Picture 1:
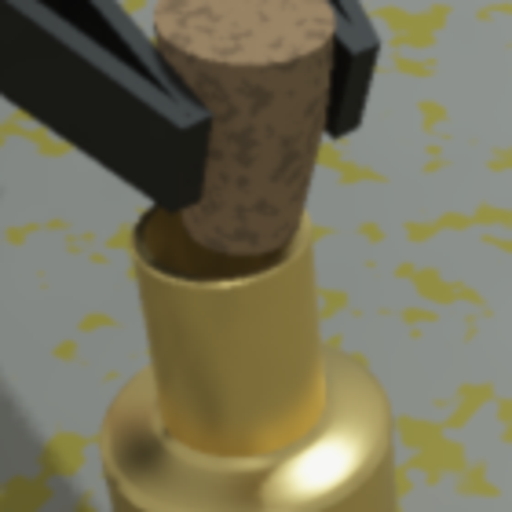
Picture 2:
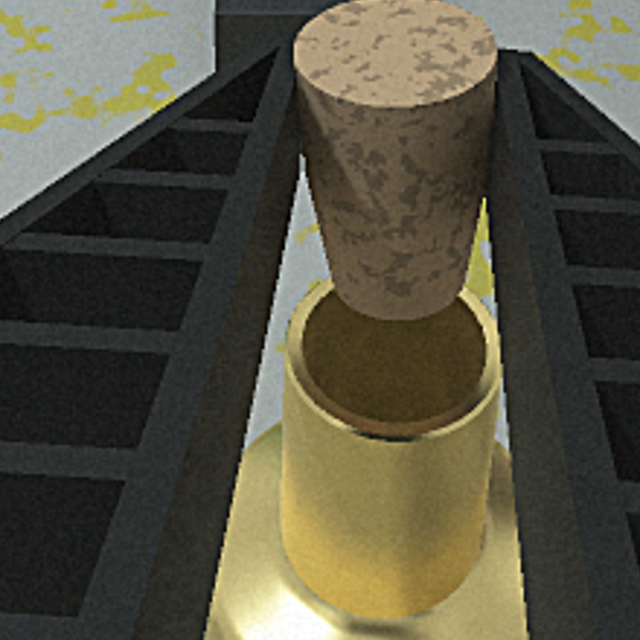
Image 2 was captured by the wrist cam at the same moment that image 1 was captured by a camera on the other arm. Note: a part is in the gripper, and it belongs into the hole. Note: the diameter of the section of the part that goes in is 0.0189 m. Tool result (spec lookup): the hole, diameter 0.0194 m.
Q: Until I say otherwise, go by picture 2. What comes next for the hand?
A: Tilt the part's back end 4° to the right and 5° toward the viewer, pivoting on its bottom. Shift the part 5 mm toward the viewer. Then guide it straight in.
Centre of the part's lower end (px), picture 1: [242, 218]
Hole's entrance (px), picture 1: [220, 229]
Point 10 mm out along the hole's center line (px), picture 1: [212, 163]
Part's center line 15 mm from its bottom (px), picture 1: [243, 115]
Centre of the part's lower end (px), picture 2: [398, 271]
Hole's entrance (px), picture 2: [394, 343]
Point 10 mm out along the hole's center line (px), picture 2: [399, 274]
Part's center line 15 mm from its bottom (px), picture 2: [396, 155]
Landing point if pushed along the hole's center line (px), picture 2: [396, 302]
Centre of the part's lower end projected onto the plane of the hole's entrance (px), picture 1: [246, 248]

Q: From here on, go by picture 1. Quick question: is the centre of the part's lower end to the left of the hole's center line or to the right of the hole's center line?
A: Right
